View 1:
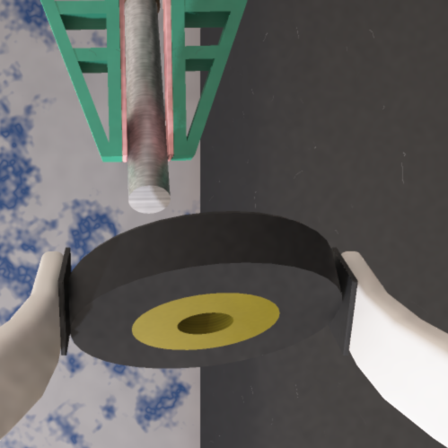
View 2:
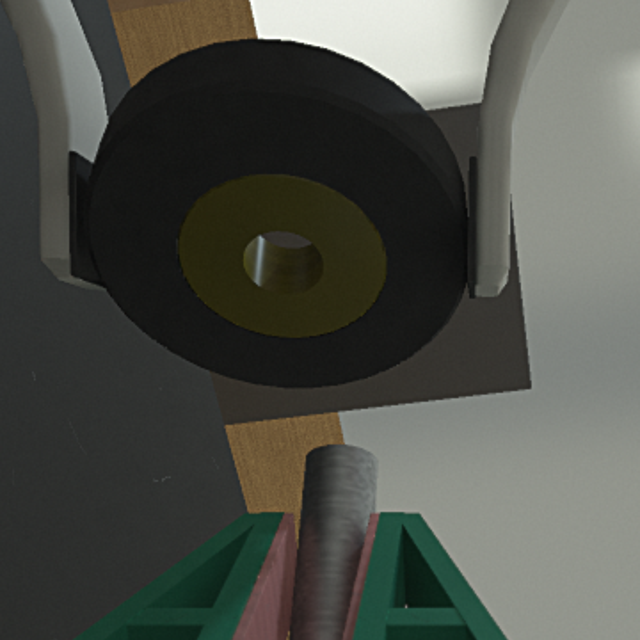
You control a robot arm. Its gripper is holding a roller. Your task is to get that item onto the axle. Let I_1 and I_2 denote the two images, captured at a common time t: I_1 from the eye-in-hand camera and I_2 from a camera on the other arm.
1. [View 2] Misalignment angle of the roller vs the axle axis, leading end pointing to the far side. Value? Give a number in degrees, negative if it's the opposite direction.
-11
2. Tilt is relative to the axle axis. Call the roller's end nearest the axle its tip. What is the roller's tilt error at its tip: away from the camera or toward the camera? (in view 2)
The tip is off by 11° toward the camera.
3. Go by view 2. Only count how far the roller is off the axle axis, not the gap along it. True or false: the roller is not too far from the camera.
True
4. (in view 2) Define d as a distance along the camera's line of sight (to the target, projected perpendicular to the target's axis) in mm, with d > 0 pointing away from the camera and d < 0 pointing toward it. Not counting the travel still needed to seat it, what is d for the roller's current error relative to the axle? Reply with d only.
-4.6
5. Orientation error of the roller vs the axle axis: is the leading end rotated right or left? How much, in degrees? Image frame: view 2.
1 deg right
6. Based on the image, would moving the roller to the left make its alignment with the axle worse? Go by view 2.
Yes
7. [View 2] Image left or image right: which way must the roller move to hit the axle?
Image right
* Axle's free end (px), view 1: (149, 199)
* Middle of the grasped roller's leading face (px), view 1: (198, 275)
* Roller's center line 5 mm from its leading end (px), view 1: (202, 302)
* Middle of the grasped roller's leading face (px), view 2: (283, 264)
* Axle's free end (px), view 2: (342, 461)
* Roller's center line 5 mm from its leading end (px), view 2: (286, 237)
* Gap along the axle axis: 23.5 mm
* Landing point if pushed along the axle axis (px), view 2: (264, 434)
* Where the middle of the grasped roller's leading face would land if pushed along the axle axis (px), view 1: (189, 176)
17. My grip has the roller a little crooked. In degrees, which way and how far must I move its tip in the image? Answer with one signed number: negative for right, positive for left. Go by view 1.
-3°
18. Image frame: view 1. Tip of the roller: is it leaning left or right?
Left.
